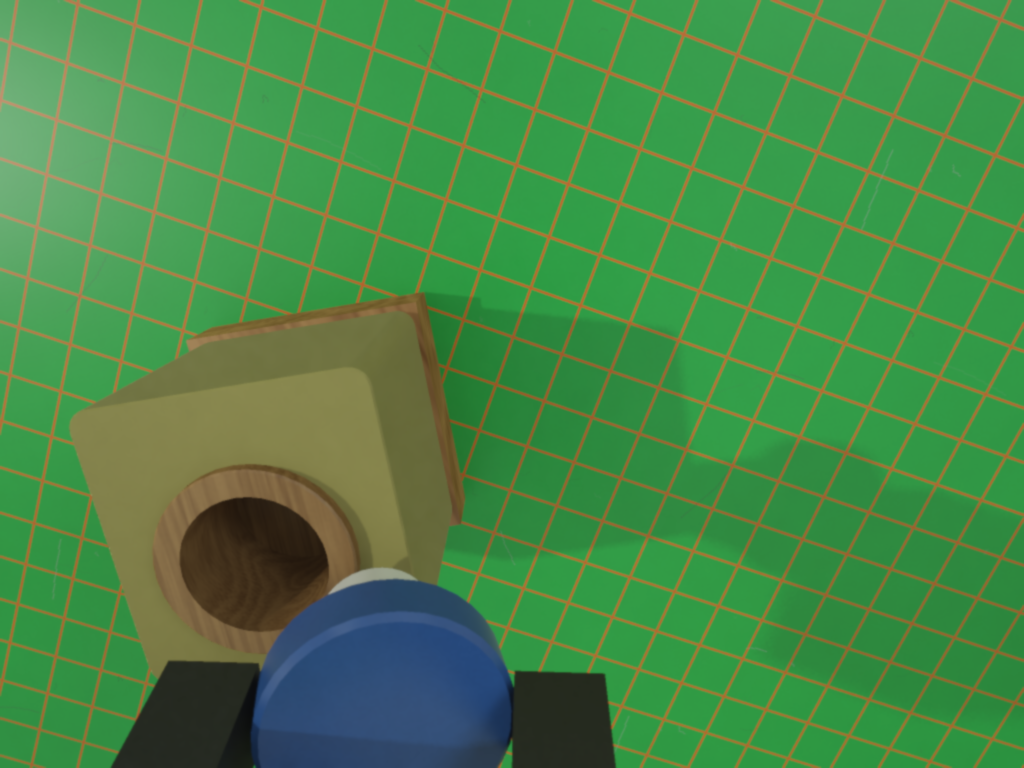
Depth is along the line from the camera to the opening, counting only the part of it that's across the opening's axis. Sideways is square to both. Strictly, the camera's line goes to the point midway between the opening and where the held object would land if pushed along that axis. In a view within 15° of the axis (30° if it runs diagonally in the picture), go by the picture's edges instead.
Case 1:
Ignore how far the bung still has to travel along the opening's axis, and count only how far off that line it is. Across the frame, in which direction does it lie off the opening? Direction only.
right
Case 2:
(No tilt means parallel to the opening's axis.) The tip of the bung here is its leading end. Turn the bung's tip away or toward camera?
toward
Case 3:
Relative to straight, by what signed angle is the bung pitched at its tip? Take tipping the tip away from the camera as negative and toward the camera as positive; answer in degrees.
-7°
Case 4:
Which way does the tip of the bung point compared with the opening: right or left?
Left
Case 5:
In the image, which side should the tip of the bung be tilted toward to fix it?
Right
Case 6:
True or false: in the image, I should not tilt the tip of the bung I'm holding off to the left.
True
